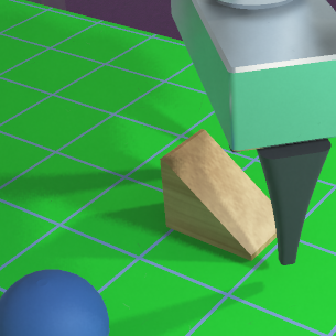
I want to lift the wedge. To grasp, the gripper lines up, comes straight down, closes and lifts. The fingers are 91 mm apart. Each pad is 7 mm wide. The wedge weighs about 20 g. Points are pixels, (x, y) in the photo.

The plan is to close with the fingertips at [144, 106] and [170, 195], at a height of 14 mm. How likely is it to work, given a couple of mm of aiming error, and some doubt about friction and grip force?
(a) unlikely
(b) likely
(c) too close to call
a
